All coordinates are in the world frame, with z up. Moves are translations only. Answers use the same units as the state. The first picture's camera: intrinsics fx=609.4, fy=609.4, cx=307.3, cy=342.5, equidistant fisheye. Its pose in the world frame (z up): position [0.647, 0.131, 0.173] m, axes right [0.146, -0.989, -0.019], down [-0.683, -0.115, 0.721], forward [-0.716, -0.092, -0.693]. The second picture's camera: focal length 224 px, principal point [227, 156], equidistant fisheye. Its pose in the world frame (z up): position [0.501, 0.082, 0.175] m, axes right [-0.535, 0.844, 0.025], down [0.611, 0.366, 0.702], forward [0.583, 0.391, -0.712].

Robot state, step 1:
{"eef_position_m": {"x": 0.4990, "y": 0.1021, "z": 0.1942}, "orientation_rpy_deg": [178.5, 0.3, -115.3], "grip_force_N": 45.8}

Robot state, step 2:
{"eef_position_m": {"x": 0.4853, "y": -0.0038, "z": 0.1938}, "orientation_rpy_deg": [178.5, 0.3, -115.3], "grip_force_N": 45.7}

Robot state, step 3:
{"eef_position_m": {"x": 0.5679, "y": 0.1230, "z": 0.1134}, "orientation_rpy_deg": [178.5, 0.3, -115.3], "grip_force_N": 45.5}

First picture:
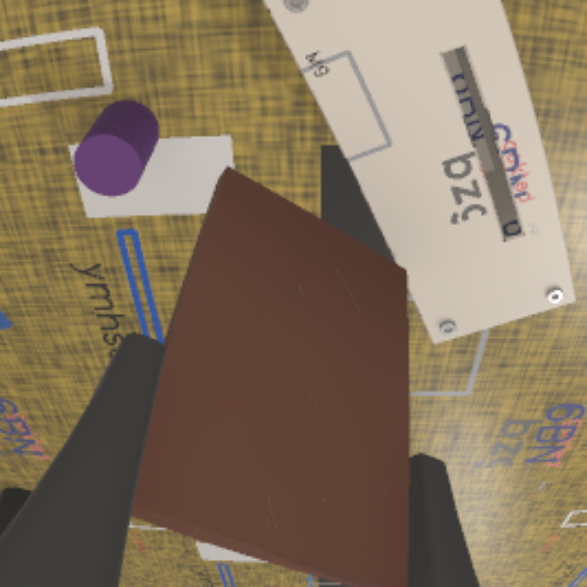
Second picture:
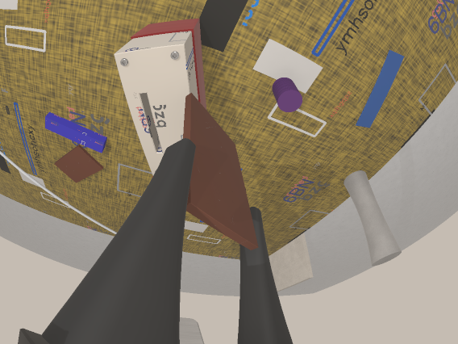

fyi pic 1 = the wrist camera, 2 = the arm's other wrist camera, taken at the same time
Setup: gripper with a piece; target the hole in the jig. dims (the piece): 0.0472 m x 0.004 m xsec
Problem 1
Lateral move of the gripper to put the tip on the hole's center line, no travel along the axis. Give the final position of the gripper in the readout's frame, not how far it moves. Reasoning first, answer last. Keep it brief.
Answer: Now at {"x": 0.5679, "y": 0.1230, "z": 0.1134}
Move by {"x": 0.0236, "y": -0.0320, "z": 0.0000}
x: 0.5679 + 0.0236 = 0.5915
y: 0.1230 - 0.0320 = 0.0910
z: 0.1134 + 0.0000 = 0.1134
So: {"x": 0.5915, "y": 0.0910, "z": 0.1134}
